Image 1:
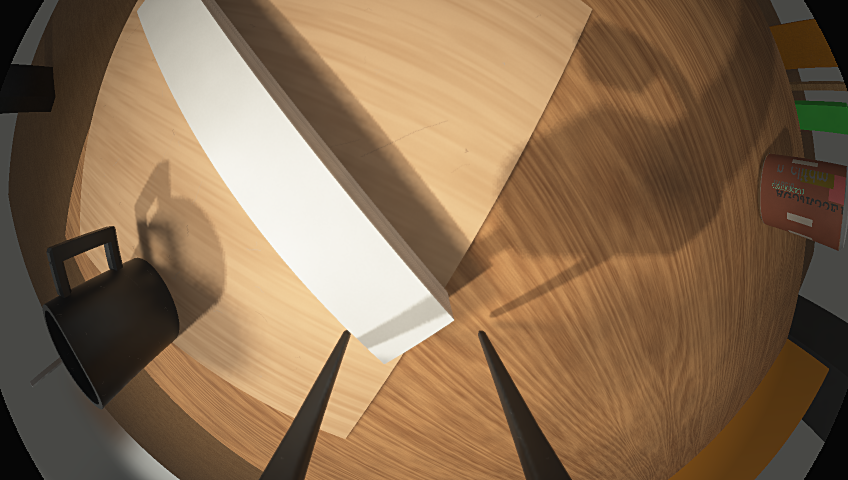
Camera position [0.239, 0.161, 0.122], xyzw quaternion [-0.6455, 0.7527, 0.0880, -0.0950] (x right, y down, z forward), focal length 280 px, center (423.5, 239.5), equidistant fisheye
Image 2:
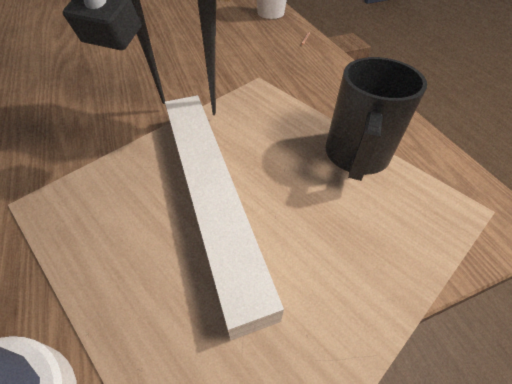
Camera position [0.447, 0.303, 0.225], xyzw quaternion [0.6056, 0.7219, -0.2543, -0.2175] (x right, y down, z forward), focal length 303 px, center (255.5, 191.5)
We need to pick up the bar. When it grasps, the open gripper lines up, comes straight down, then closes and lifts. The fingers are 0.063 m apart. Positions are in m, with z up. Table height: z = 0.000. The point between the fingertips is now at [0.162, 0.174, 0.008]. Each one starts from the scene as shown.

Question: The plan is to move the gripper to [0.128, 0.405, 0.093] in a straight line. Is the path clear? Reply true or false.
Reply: true

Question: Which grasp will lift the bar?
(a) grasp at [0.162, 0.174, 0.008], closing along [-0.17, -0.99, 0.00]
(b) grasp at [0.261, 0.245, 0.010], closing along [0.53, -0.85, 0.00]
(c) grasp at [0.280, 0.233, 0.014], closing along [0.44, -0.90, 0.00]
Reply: (c)

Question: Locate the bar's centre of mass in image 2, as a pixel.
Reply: [210, 187]
